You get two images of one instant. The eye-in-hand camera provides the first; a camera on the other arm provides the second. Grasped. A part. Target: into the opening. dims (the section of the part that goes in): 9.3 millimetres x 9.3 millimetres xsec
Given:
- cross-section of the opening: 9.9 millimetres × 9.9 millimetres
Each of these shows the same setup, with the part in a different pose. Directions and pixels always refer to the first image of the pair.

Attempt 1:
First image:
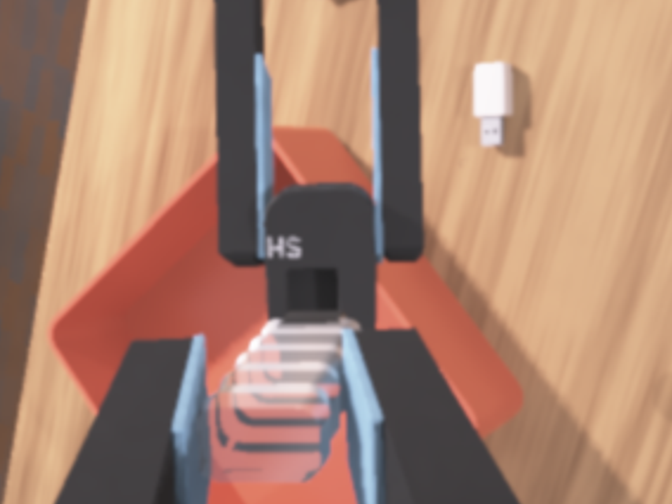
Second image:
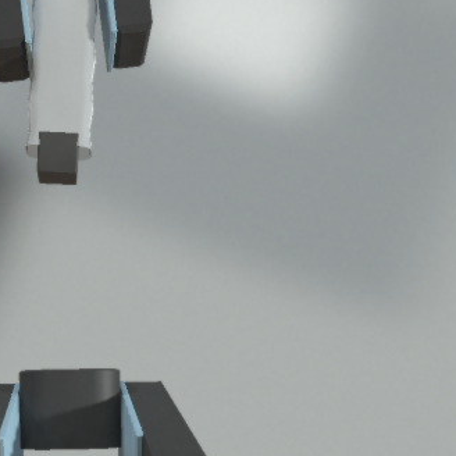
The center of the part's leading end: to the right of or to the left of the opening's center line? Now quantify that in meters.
0.0036 m right

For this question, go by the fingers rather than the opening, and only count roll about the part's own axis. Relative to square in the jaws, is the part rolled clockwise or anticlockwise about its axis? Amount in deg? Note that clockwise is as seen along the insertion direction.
0 degrees

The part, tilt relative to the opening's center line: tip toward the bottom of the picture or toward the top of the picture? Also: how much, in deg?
0 degrees

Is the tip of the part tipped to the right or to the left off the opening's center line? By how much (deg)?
3 degrees right
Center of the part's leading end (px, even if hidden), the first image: (317, 340)

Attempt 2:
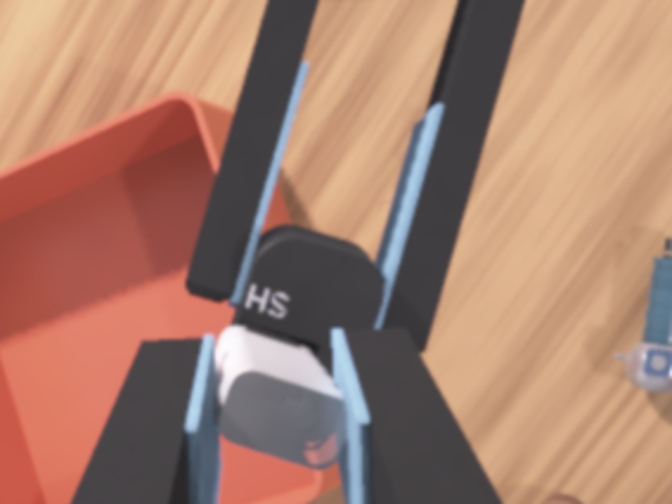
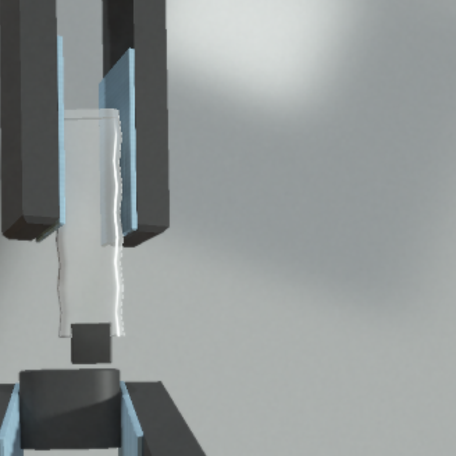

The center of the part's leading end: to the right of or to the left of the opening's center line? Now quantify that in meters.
0.0033 m left

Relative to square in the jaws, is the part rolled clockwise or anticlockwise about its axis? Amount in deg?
21 degrees clockwise

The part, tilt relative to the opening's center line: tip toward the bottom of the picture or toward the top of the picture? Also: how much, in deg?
7 degrees down

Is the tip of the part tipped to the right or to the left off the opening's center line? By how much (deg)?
3 degrees left
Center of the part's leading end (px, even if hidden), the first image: (261, 360)

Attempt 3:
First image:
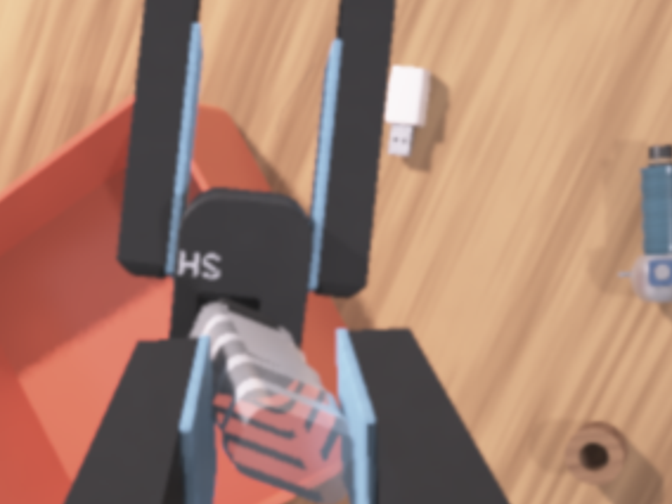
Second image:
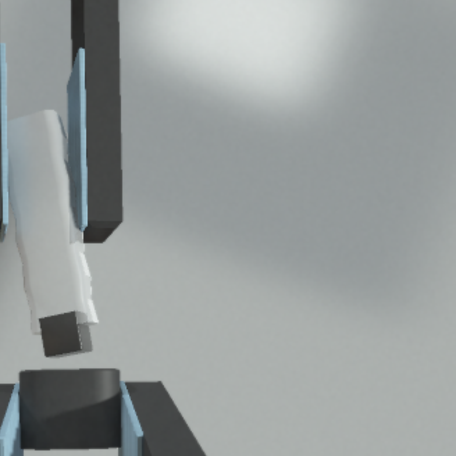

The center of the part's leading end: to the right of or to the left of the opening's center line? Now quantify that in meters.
0.0015 m right

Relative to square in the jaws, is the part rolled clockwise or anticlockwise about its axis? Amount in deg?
27 degrees clockwise

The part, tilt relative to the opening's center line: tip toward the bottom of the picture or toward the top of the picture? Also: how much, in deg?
1 degree up

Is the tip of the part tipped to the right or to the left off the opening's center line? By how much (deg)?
8 degrees left
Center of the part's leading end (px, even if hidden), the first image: (235, 334)

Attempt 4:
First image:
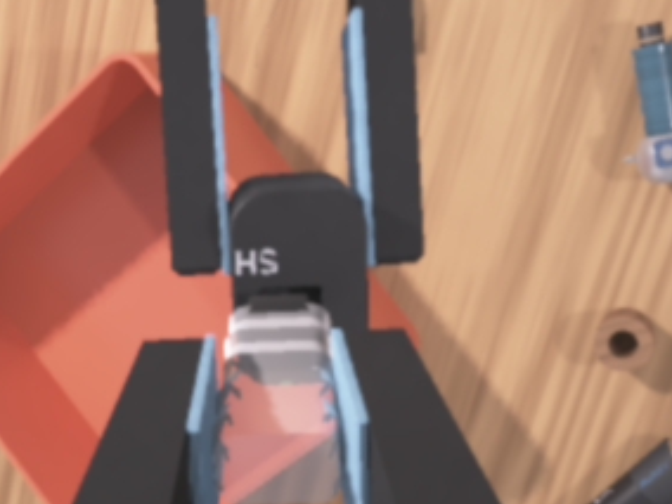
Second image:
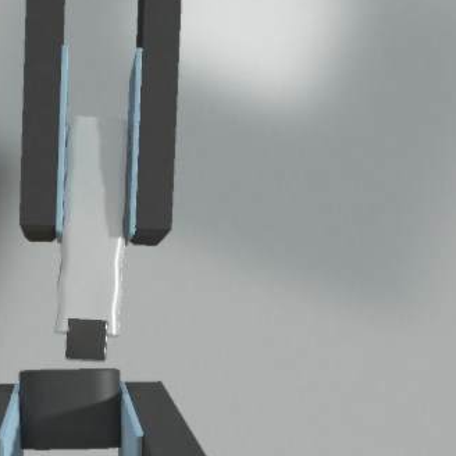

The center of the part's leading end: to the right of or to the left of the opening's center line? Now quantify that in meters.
0.0020 m left

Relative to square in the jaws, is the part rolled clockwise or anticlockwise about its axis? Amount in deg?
0 degrees

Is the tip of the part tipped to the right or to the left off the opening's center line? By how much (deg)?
4 degrees right
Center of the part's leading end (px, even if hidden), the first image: (280, 323)

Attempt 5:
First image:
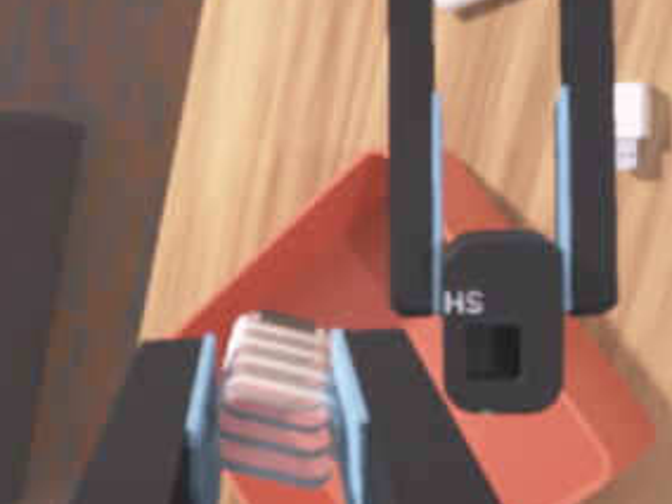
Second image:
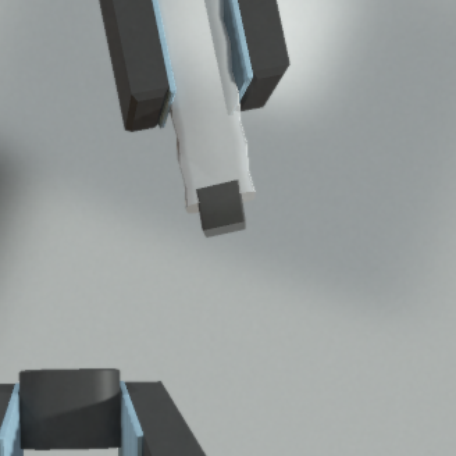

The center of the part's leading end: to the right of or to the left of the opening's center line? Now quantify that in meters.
0.0337 m left

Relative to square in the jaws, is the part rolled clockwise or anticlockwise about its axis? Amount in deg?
16 degrees clockwise

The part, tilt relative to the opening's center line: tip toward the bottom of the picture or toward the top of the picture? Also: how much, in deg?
1 degree down

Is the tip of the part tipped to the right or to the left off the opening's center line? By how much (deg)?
8 degrees left
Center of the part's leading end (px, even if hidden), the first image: (281, 342)

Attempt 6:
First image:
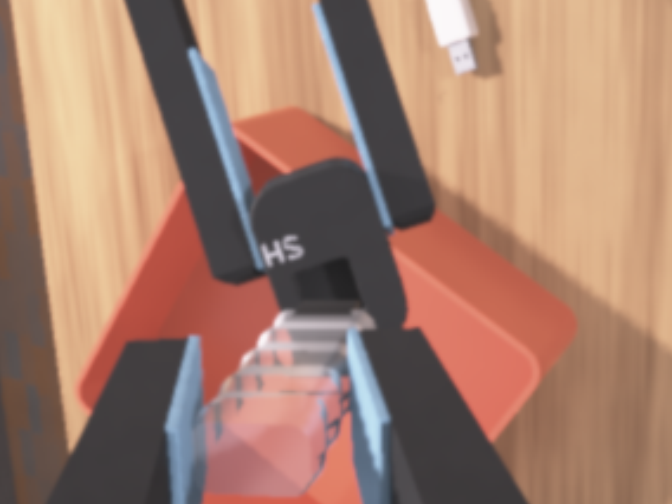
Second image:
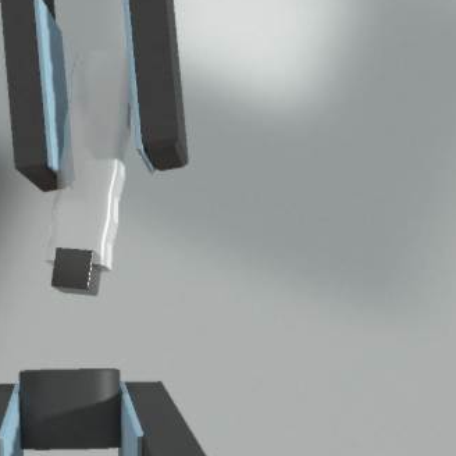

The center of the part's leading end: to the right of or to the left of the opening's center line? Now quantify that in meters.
0.0007 m right

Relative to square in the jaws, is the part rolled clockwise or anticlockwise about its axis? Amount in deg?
0 degrees

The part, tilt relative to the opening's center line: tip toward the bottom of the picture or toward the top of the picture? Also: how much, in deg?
2 degrees up

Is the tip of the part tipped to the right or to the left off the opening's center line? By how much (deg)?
9 degrees right
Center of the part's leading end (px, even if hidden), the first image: (331, 328)
